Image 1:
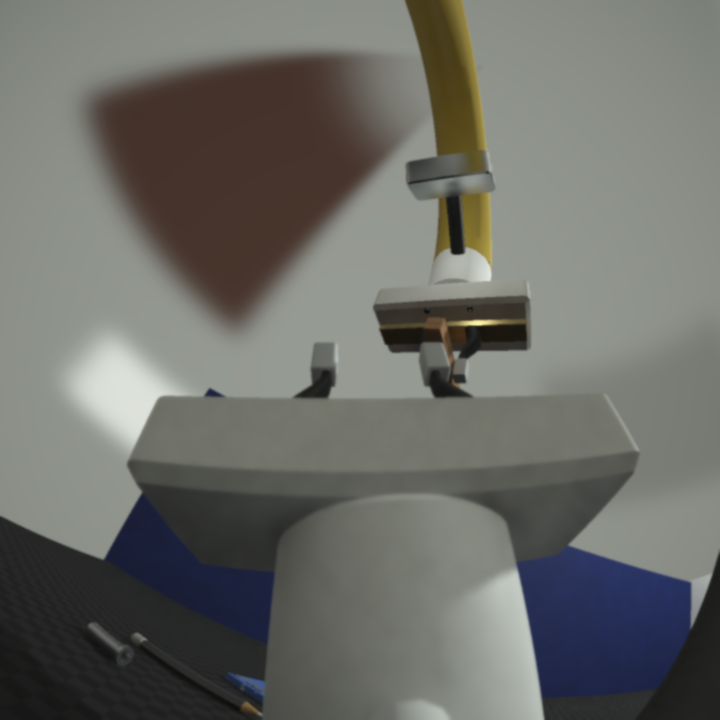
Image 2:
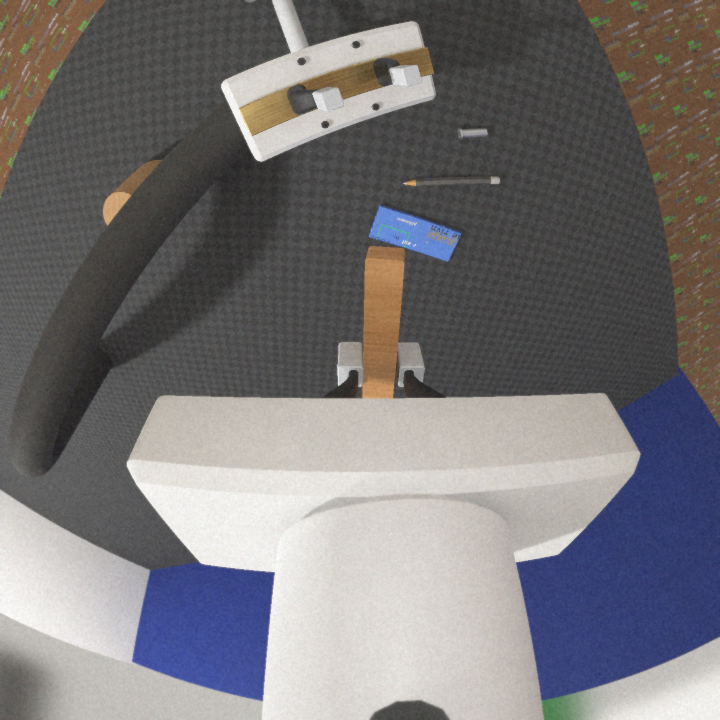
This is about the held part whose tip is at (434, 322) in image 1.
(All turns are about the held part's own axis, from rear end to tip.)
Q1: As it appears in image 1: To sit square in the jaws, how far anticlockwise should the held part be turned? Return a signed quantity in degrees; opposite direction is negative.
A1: 8
